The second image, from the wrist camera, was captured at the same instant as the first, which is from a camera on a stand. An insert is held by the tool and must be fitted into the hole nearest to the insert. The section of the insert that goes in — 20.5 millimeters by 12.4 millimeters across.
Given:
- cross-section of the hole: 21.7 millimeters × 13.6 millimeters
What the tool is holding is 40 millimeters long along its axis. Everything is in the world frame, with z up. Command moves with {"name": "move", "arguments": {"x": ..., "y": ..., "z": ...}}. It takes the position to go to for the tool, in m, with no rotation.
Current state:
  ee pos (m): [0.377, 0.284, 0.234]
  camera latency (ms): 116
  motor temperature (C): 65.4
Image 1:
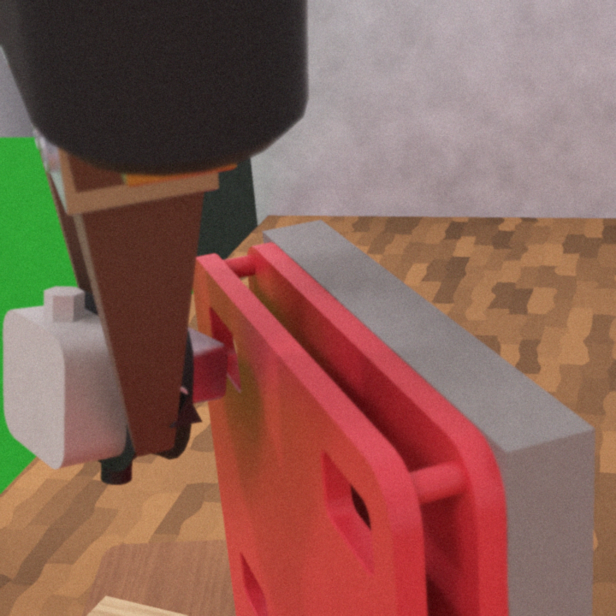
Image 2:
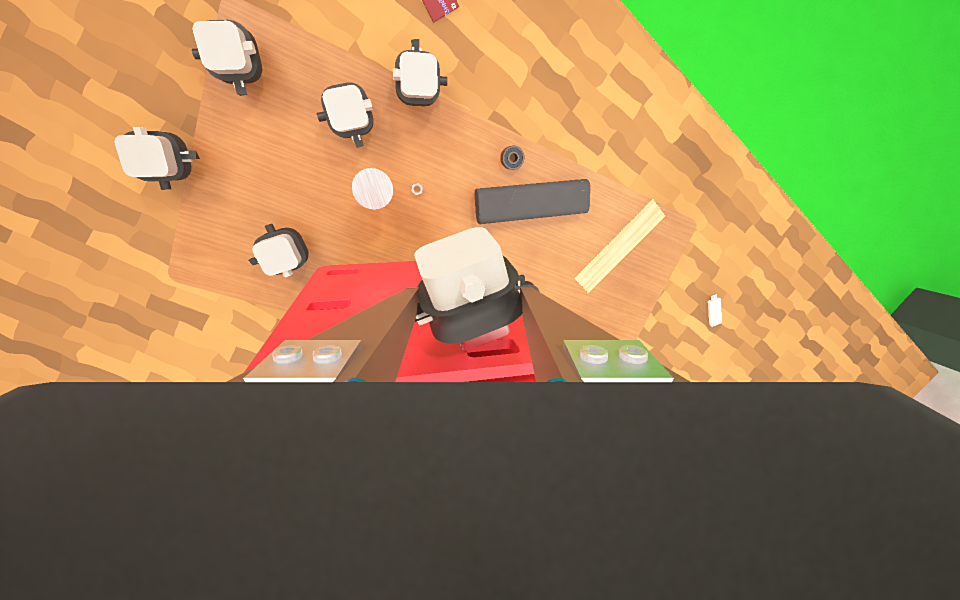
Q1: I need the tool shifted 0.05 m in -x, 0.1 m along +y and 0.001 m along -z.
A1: {"name": "move", "arguments": {"x": 0.327, "y": 0.384, "z": 0.233}}
